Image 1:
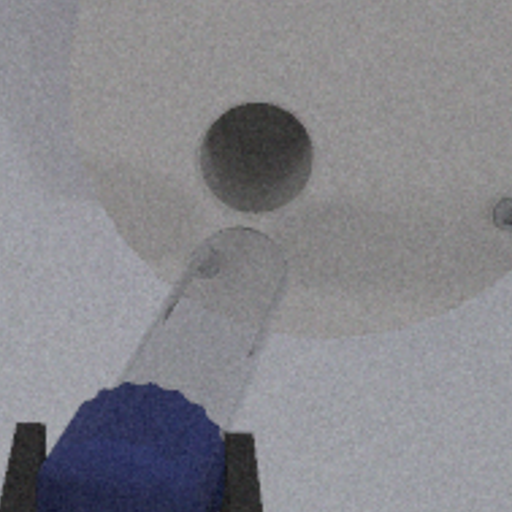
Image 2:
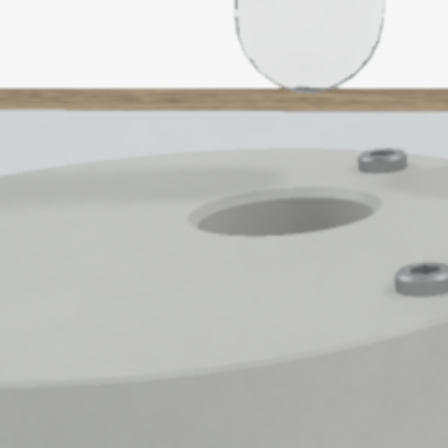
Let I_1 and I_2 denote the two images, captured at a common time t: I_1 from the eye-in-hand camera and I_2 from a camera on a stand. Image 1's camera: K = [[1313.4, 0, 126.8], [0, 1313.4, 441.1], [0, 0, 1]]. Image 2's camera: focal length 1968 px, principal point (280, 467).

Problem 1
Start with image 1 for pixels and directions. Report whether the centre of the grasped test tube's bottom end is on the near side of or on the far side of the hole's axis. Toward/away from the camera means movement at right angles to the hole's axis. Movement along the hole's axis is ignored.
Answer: far side

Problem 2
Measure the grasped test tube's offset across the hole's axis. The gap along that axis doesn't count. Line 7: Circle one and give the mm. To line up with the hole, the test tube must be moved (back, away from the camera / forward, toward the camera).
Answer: Forward, toward the camera, 14 mm

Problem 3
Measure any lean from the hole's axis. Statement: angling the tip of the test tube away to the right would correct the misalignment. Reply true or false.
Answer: false

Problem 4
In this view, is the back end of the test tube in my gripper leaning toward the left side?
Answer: Yes
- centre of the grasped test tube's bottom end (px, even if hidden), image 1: (246, 261)
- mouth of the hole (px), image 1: (256, 160)
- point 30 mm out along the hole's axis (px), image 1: (248, 216)
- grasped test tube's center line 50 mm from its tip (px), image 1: (183, 385)
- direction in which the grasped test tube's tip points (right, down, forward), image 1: [0.25, -0.46, 0.85]
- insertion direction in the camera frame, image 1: [0.12, -0.47, 0.87]
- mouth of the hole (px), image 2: (284, 210)
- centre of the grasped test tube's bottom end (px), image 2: (305, 89)
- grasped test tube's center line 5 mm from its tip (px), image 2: (307, 46)
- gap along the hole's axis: 10 mm
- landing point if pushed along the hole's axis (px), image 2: (312, 179)
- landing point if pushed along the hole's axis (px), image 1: (248, 240)
